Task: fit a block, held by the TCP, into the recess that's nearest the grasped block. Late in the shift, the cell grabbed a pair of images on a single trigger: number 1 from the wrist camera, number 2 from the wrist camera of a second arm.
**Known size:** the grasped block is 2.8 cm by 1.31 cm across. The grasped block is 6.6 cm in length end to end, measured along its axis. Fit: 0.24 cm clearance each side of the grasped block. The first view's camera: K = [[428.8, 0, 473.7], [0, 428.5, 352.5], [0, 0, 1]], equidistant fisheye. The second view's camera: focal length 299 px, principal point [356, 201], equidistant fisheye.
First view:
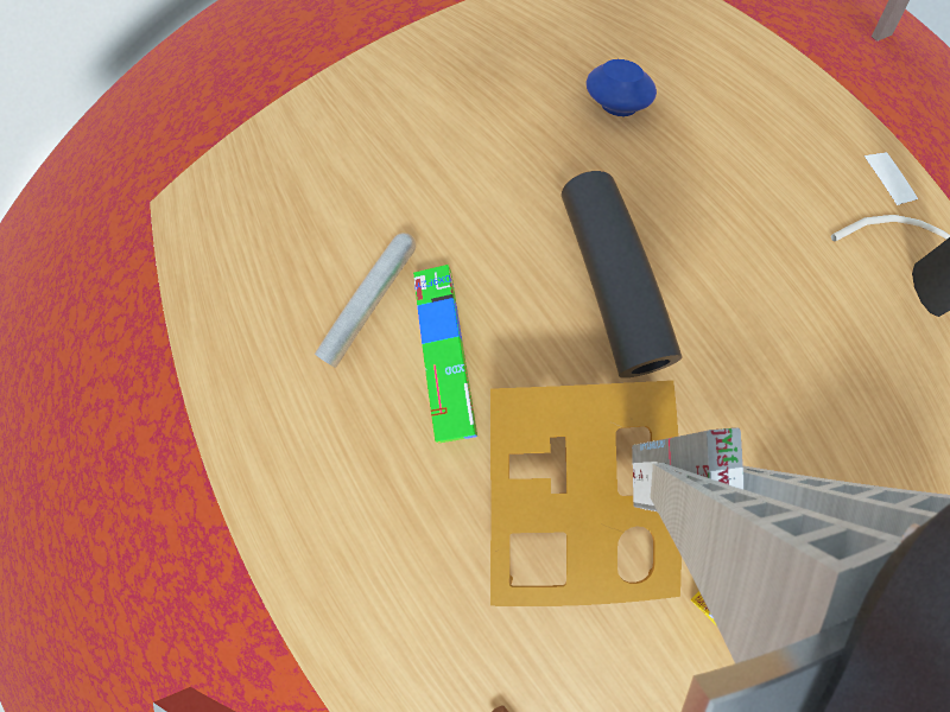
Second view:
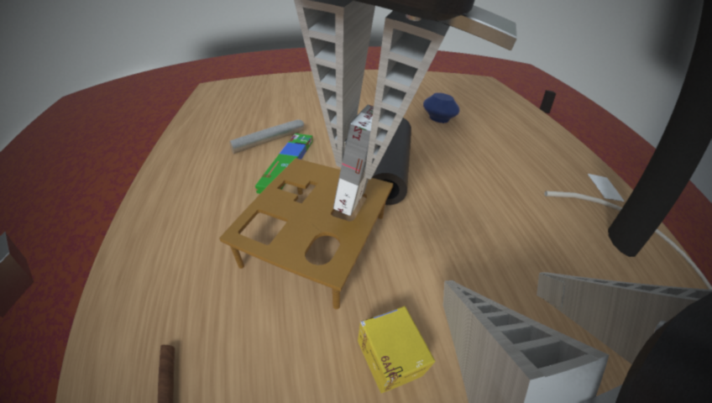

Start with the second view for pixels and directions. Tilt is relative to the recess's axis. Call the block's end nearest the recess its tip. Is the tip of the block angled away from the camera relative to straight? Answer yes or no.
yes
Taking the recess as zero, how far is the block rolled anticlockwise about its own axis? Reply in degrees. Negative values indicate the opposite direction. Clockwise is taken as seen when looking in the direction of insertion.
0
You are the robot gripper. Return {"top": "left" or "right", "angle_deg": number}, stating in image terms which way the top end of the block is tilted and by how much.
{"top": "right", "angle_deg": 8}
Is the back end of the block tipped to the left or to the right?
right
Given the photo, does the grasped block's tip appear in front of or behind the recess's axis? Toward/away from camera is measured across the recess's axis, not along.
in front
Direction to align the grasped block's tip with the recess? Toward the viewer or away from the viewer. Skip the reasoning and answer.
away
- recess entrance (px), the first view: [635, 460]
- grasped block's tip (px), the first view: [646, 475]
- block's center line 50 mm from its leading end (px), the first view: [701, 474]
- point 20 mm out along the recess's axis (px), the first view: [644, 459]
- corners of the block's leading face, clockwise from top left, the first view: [631, 444], [658, 443], [660, 504], [633, 507]
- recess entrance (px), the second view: [349, 204]
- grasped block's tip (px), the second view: [349, 199]
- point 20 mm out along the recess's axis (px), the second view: [350, 182]
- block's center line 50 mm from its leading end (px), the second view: [364, 140]
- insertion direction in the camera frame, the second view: [-0.04, 0.75, 0.66]
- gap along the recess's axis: 11 mm
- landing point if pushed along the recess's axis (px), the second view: [349, 211]
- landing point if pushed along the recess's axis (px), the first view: [640, 475]
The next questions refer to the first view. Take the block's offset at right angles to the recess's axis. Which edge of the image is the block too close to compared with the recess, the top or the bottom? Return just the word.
bottom
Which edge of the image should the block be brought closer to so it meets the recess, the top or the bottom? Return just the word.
top
